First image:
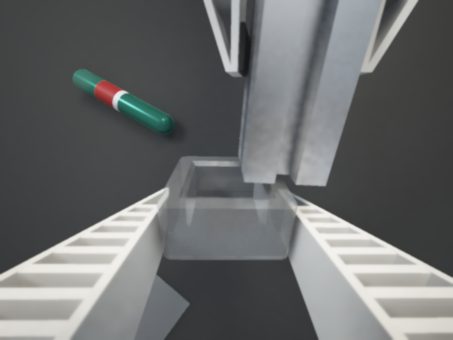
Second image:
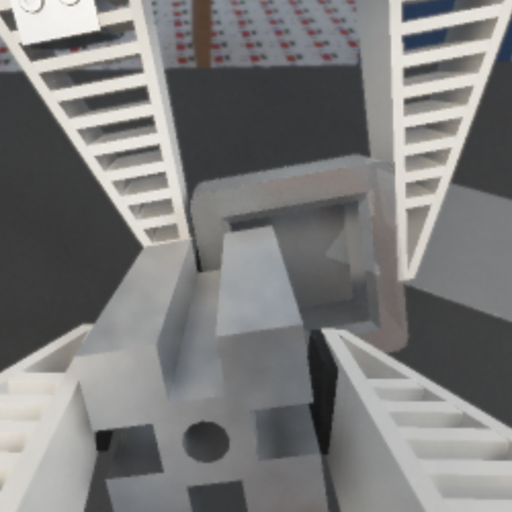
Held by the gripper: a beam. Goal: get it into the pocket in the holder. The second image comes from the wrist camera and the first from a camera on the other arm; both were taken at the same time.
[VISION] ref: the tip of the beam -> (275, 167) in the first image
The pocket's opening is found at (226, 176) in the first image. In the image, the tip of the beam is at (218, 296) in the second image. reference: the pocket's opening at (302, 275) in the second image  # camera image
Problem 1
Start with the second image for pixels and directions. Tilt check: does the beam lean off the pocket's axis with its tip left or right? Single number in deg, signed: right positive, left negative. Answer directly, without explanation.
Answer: +2
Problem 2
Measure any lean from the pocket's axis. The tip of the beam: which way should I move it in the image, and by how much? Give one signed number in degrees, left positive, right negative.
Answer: 2°
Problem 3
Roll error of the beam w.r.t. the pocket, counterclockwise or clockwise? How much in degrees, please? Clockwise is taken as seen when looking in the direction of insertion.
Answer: 0°
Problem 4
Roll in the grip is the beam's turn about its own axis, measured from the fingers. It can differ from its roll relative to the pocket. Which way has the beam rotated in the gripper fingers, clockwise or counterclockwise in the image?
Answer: Counterclockwise
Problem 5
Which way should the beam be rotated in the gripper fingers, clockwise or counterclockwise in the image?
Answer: Clockwise
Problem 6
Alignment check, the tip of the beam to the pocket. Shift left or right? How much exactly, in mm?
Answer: right, 21 mm
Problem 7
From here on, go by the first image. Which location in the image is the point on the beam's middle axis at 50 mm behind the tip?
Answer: (300, 28)
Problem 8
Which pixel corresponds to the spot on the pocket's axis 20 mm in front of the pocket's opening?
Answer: (227, 130)
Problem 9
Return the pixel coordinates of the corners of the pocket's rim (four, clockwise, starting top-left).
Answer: (195, 162), (256, 163), (269, 195), (184, 194)
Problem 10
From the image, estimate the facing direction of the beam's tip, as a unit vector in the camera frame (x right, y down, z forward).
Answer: [-0.06, 0.91, 0.41]
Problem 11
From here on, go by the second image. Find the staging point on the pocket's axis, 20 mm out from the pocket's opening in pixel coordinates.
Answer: (317, 301)
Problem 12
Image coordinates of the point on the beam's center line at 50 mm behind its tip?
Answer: (209, 398)
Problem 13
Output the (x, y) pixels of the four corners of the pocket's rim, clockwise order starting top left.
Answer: (229, 224), (359, 201), (372, 323), (249, 343)
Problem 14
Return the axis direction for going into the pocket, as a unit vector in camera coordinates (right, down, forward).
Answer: [0.01, -0.29, 0.96]
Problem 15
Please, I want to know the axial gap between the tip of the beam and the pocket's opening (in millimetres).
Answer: 4 mm
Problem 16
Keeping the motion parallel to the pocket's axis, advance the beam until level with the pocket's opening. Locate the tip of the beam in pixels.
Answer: (218, 291)
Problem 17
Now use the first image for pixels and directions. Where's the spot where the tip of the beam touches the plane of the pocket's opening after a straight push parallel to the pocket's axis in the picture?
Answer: (274, 176)
